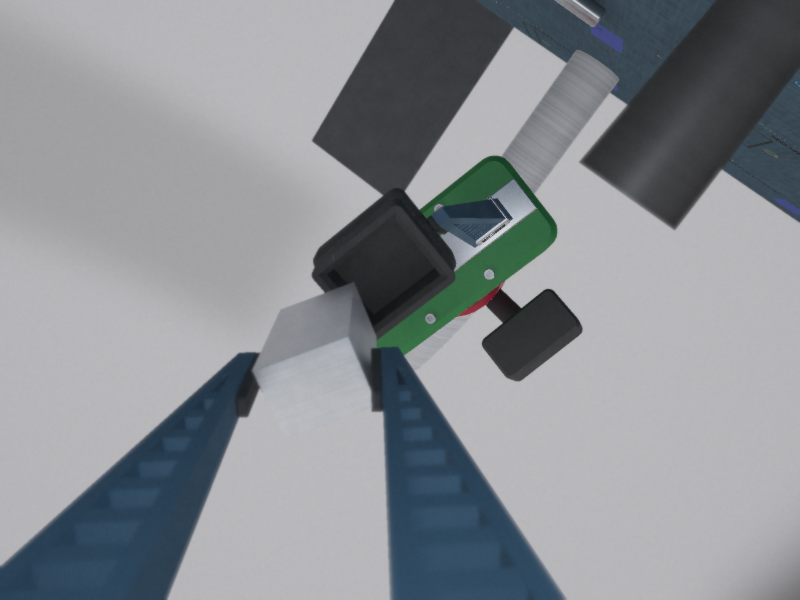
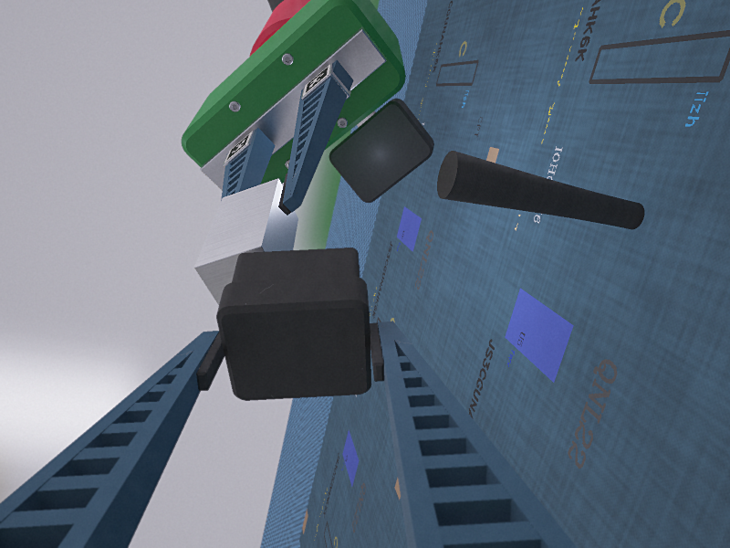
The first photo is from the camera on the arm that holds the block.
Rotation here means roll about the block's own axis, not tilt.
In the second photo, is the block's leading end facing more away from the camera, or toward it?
Toward
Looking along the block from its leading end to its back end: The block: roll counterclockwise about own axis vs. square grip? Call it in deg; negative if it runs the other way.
-19.0
